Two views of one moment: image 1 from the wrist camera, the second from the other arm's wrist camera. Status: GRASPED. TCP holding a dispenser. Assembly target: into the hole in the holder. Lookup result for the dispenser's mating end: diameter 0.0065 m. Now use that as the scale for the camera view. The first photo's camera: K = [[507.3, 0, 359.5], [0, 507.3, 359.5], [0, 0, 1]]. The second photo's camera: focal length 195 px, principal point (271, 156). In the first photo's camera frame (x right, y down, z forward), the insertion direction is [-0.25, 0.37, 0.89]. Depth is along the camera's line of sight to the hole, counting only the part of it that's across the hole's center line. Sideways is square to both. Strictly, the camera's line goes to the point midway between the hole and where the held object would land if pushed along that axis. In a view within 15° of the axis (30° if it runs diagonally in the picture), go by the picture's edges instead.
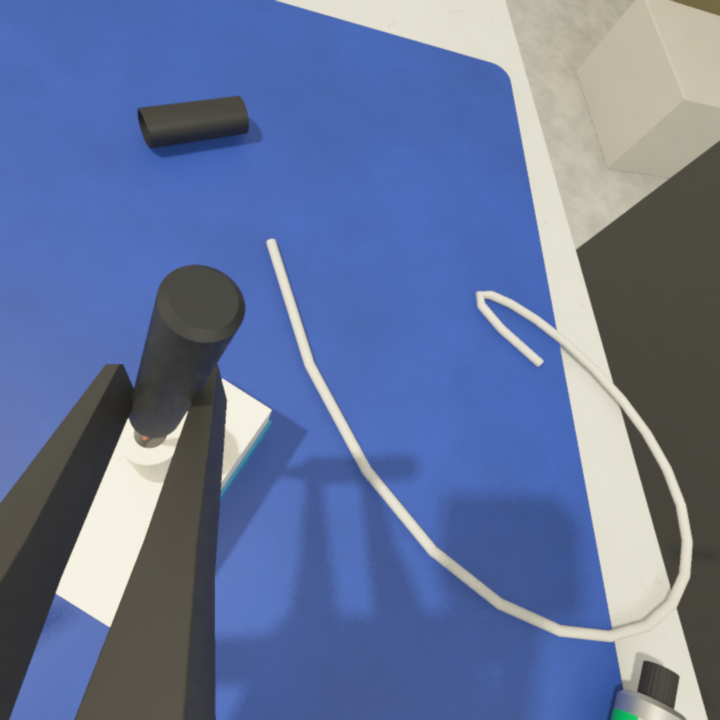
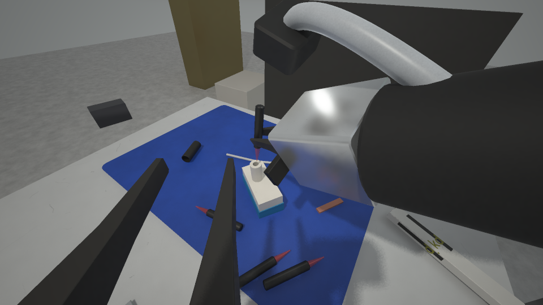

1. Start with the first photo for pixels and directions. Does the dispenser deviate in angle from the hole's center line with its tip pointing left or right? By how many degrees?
left, 10°
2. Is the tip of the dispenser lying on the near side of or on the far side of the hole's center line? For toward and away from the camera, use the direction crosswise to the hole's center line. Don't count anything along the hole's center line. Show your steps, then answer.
The first photo: tip at (145, 437), hole at (150, 432)
The second photo: tip at (256, 161), hole at (255, 163)
Let g be the gap along the axis, d the offset away from the first photo's camera, and s the offset to the right in the first photo
s ≈ -1.3 mm
In the first photo it looks -0.4 mm out along the axis: 0.27 g + 0.96 d + 0.02 s = -0.4
In the second photo it looks 3.1 mm out along the axis: 0.72 g + 0.16 d + 0.68 s = 3.1
Solving: g = 6.0 mm, d = -2.1 mm
Answer: near side
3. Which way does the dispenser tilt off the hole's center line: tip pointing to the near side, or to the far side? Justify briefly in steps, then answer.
Tip at (145, 437)
50 mm back along its center line: (179, 356)
If it were straight, that would be at (95, 344)
The difference has a component of 39.9 px to the near side
At about 7.13 px/mm, that's 39.9 / 7.13 = 5.6 mm
Its back end leans asin(5.6 / 50) = 6° that way, so its tip points to the far side
Answer: far side
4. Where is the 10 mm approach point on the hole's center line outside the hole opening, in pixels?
(145, 421)
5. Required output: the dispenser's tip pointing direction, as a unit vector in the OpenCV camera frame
[-0.44, 0.34, 0.83]
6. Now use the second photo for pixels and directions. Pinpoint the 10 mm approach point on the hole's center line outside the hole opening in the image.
(254, 157)
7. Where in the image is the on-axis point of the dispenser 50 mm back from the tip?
(259, 122)
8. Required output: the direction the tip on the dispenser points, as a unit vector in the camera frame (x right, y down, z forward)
[-0.09, 0.83, 0.55]
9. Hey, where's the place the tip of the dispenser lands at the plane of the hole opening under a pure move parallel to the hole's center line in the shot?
(257, 164)
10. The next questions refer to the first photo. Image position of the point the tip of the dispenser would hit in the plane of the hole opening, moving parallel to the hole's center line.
(149, 443)
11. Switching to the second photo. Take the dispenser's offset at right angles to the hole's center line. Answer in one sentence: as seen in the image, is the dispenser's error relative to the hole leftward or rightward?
Its error is rightward.
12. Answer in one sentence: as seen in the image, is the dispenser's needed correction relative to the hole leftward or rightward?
Its needed correction is leftward.
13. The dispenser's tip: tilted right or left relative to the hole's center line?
left
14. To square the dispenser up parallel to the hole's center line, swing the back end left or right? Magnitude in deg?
left, 8°
